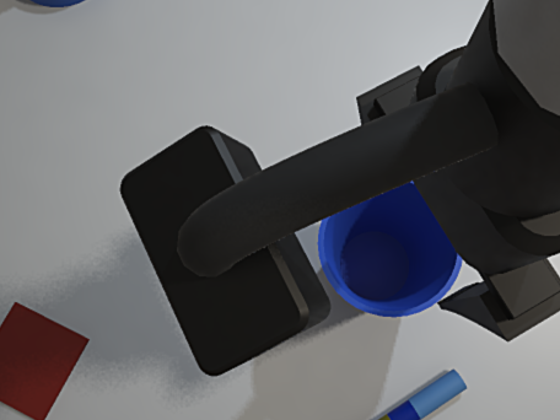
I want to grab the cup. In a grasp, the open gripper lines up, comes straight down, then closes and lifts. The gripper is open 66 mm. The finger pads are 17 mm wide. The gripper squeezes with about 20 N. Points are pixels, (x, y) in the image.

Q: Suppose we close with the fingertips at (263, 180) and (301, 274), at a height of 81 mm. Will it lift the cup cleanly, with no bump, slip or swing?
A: No.
